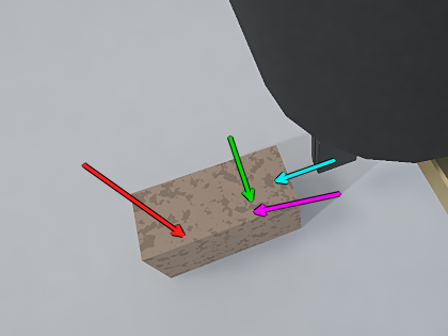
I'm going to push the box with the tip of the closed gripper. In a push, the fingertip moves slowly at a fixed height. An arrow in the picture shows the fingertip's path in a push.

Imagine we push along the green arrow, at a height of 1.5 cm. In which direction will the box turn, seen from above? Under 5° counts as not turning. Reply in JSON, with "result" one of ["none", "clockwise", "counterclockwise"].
{"result": "clockwise"}
